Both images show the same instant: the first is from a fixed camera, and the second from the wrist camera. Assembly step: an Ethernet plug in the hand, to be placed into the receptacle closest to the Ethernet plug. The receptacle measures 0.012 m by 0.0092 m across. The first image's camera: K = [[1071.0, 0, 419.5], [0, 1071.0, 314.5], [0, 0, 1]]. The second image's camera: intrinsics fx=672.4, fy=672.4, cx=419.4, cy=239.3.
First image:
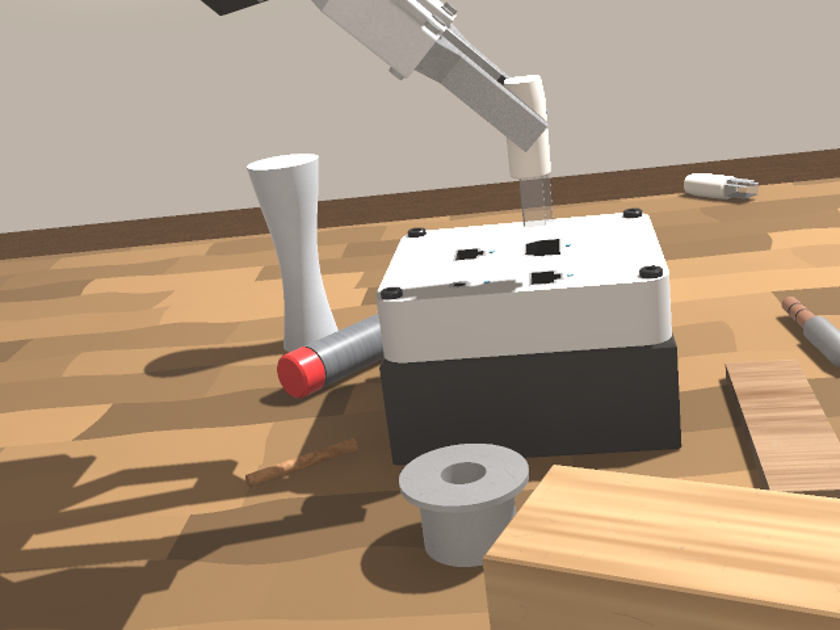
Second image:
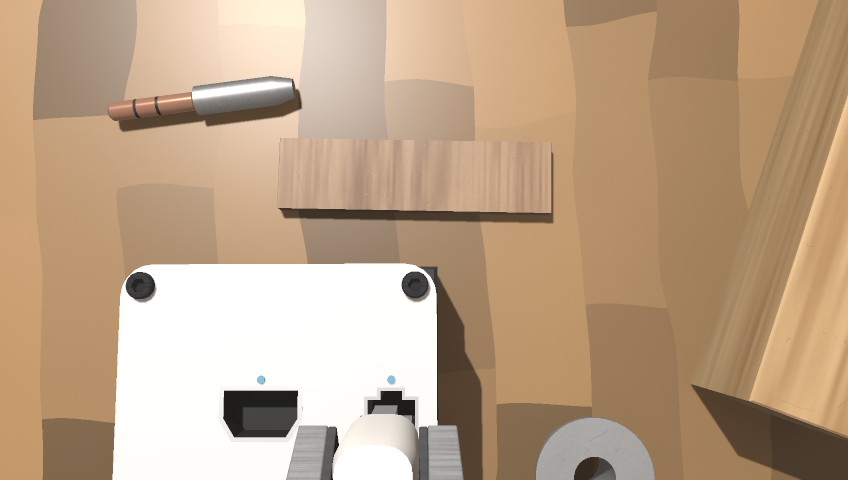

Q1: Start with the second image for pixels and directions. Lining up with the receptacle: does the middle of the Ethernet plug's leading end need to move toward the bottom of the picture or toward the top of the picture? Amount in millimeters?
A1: 1 mm up
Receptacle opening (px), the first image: (542, 277)
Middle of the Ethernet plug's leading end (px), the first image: (534, 221)
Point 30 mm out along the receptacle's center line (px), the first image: (534, 182)
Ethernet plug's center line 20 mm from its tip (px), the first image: (529, 156)
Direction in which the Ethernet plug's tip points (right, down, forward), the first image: [0.12, 0.93, 0.34]
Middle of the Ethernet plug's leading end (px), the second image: (386, 430)
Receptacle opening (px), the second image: (391, 413)
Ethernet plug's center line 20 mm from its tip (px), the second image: (381, 449)
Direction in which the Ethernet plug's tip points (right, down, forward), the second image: [0.00, 0.10, 1.00]
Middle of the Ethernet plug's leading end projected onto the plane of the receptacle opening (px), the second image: (390, 417)
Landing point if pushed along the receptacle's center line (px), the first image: (539, 278)

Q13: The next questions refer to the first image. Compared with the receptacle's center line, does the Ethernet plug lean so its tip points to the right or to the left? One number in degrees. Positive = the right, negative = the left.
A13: 0
